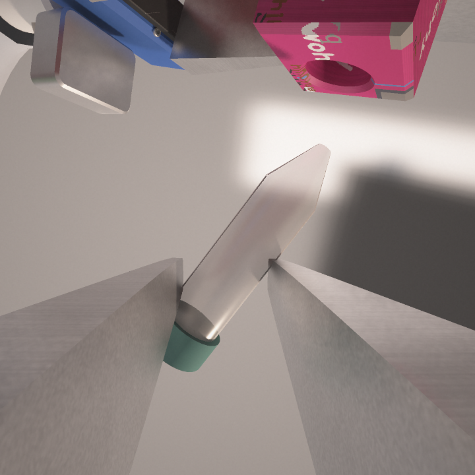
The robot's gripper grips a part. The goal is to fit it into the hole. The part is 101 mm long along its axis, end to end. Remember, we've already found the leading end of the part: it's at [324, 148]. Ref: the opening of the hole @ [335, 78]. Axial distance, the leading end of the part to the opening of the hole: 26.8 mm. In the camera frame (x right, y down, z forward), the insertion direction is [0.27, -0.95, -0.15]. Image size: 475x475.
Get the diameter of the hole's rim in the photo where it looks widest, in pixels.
66
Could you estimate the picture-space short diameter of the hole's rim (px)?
26
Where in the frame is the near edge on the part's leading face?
[325, 146]
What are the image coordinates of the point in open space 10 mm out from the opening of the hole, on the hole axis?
[327, 104]
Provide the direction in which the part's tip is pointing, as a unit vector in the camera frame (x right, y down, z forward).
[0.60, -0.79, -0.10]
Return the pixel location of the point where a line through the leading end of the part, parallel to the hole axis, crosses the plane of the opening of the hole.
[346, 78]
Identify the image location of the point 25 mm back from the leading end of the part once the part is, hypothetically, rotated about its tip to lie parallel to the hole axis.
[305, 210]
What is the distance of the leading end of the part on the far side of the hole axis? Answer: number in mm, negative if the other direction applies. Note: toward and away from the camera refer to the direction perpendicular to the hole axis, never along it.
-2.1
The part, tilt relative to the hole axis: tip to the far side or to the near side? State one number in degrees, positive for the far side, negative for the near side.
6
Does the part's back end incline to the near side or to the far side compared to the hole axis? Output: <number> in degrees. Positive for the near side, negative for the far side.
6
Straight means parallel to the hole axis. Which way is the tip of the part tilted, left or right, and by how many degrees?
Right, 21 degrees
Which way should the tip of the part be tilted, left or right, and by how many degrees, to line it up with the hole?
Left, 21 degrees
